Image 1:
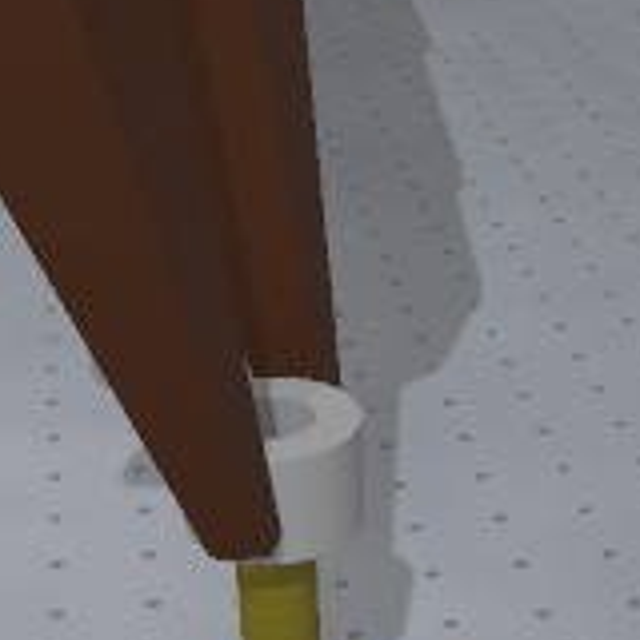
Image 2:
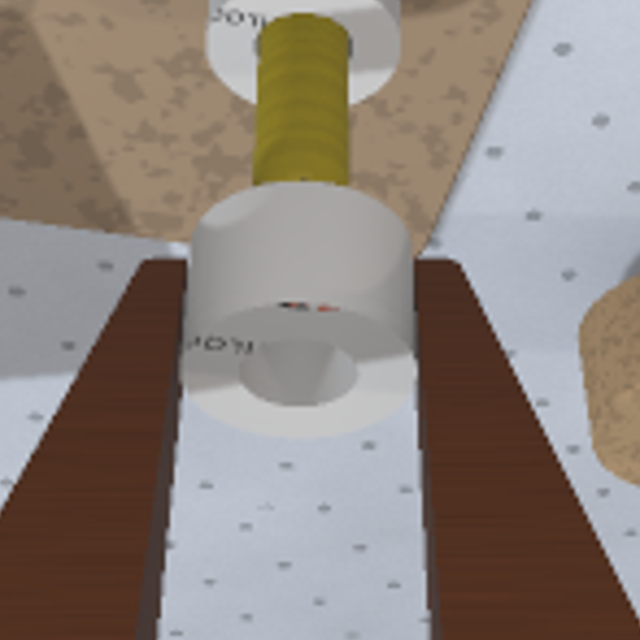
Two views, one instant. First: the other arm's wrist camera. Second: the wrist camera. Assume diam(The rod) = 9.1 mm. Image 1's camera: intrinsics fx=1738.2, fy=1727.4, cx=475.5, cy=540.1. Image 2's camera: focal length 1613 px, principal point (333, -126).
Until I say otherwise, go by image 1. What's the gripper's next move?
It's lined up and straight, so slide it straight on.
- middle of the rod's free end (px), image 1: (275, 550)
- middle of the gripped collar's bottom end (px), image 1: (275, 519)
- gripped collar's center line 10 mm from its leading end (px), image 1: (270, 439)
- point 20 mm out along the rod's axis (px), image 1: (265, 390)
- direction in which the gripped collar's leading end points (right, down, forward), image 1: [-0.01, 0.85, 0.52]
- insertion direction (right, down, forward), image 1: [-0.01, 0.85, 0.52]
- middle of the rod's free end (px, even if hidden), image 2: (300, 212)
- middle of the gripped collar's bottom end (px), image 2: (301, 249)
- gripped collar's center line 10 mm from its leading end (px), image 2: (299, 346)
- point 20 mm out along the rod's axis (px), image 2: (296, 408)
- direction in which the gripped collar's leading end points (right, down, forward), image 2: [0.00, -0.64, 0.77]
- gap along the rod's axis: 4.0 mm
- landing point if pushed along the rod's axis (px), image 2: (301, 213)
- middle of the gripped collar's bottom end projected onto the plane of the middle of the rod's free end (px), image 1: (277, 550)
